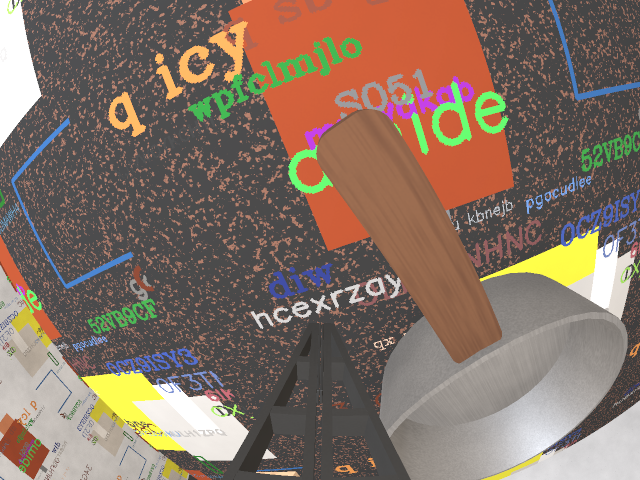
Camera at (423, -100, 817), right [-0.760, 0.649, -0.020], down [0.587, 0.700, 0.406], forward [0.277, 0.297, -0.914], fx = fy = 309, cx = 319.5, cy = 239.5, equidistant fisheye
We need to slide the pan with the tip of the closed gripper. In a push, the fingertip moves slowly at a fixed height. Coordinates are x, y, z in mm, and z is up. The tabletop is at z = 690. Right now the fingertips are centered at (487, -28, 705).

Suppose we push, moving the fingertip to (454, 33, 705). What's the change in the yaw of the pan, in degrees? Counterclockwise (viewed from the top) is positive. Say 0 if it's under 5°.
0

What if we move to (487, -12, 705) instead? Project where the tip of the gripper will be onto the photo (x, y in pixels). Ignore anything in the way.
(342, 347)

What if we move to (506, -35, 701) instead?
(284, 334)
